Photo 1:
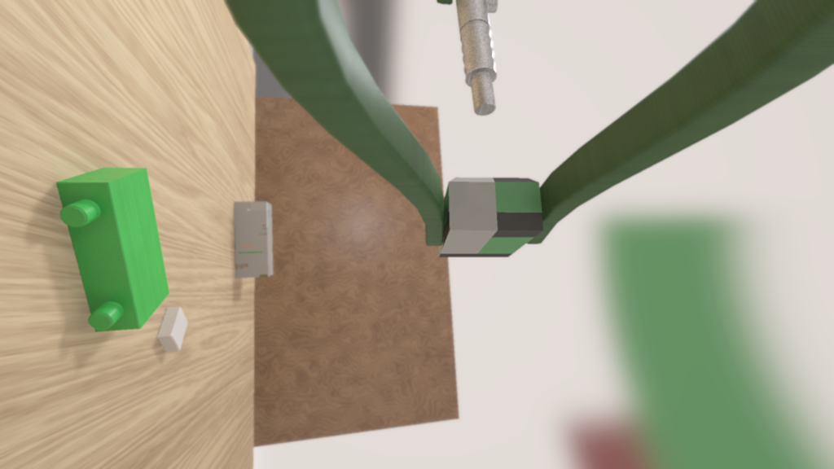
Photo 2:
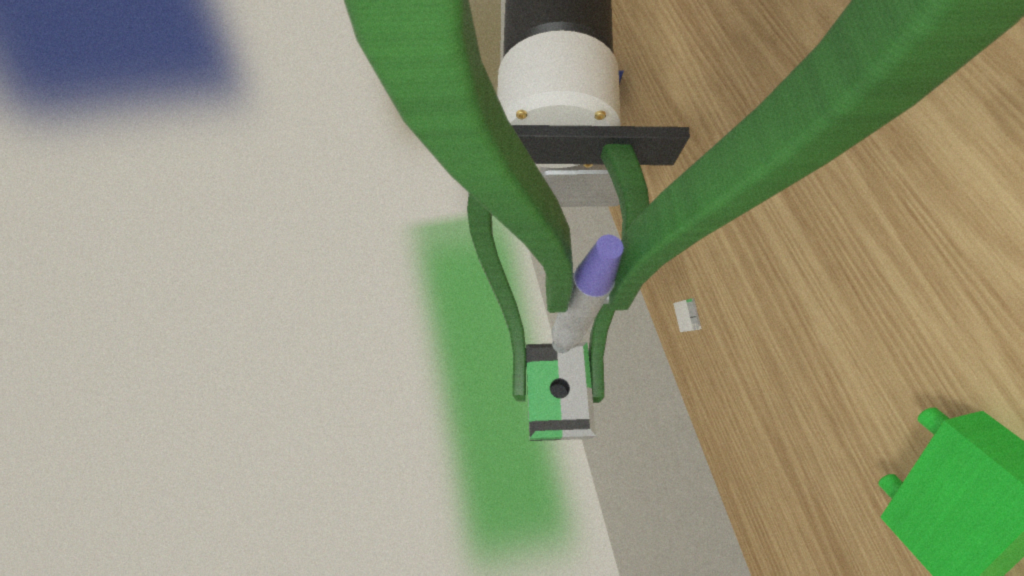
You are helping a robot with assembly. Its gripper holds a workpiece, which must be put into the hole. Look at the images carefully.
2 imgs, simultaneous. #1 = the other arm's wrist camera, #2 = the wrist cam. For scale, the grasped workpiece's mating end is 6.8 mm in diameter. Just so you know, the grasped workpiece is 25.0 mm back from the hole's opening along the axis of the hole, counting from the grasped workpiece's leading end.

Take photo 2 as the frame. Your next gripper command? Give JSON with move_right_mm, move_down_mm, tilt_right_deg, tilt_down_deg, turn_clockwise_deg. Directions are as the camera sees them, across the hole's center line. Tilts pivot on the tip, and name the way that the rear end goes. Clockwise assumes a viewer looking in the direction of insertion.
{"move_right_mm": 0.6, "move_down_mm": 10.6, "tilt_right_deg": -4, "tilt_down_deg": 0, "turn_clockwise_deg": 0}
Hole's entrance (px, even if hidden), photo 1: (481, 197)
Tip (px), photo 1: (485, 110)
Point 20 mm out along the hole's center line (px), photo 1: (478, 141)
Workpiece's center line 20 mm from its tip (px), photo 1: (477, 55)
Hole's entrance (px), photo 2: (559, 388)
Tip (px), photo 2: (561, 344)
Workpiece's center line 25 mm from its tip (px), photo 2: (573, 320)
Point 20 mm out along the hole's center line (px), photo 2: (563, 377)
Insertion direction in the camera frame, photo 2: [0.02, 0.37, 0.93]
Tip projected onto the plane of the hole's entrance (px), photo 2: (557, 361)
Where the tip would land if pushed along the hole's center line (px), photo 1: (489, 185)
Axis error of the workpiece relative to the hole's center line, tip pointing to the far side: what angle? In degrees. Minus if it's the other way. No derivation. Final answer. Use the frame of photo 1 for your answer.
1.1
